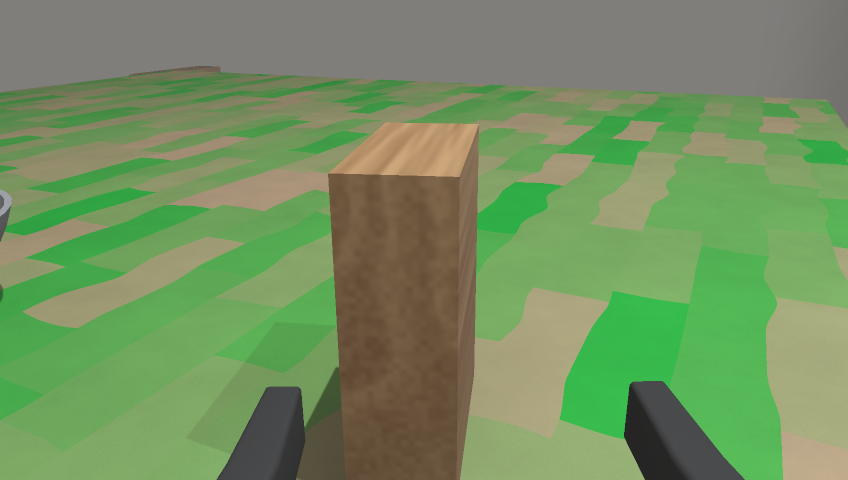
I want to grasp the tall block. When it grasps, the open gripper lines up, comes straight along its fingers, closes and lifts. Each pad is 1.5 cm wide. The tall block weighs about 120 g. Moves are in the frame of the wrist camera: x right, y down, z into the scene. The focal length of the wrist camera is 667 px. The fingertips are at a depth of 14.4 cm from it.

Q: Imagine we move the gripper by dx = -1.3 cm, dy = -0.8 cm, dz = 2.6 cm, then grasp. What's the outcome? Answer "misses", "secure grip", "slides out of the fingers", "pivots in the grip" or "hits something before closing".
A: slides out of the fingers

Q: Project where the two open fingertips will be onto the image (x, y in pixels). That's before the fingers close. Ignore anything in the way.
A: [271, 357] and [545, 353]

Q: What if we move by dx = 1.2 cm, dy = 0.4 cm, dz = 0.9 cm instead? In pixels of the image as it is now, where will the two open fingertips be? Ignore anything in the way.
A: [362, 423] and [666, 418]

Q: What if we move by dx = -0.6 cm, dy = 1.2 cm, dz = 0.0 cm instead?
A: [274, 473] and [597, 468]

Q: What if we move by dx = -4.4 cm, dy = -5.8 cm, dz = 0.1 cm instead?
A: [102, 148] and [424, 144]

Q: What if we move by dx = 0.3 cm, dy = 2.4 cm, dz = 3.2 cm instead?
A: [337, 476] and [602, 472]

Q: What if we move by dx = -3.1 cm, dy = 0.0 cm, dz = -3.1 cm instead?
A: [85, 464] and [498, 458]

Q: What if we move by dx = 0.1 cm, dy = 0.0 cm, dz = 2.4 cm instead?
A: [323, 391] and [600, 386]

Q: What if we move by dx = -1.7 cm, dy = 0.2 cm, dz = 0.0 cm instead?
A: [226, 424] and [550, 419]

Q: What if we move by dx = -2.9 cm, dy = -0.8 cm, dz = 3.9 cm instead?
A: [222, 349] and [478, 346]
